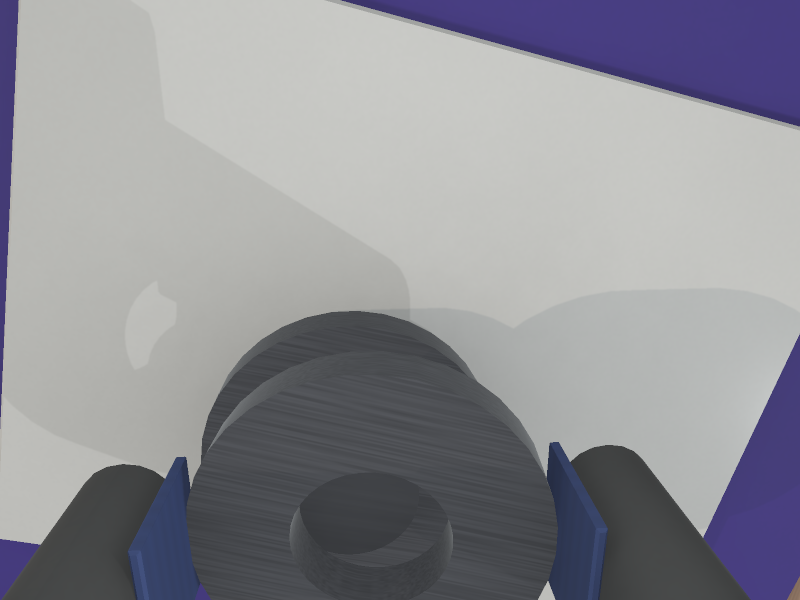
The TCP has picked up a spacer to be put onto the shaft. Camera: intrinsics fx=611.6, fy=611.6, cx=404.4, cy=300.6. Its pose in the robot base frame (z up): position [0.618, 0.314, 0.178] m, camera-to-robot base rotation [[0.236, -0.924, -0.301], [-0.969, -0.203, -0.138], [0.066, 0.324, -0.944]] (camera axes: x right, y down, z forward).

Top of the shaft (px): (350, 498)
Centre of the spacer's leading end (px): (374, 506)
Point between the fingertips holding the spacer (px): (372, 509)
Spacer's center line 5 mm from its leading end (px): (372, 532)
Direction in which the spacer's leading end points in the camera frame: [0.02, -0.33, 0.94]
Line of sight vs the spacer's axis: 38°
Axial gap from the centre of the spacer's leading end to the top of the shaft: 4.6 mm
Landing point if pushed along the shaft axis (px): (374, 485)
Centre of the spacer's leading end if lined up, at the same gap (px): (350, 520)

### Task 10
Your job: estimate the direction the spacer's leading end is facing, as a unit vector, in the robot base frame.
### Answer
[0.02, -0.08, -1.00]

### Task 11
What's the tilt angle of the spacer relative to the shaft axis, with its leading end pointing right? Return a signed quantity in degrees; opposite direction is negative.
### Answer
5

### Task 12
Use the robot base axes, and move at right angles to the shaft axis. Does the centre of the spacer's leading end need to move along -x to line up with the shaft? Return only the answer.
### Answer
Yes

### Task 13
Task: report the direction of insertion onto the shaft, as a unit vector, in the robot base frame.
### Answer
[0.00, 0.00, -1.00]

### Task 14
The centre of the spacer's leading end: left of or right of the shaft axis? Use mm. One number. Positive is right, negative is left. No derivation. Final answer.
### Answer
3.3

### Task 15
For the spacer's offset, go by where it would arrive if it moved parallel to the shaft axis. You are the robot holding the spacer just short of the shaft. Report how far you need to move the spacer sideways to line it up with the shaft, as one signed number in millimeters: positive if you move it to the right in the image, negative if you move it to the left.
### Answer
-3.3 mm

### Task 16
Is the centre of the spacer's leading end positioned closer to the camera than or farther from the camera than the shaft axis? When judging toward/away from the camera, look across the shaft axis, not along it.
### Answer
Closer
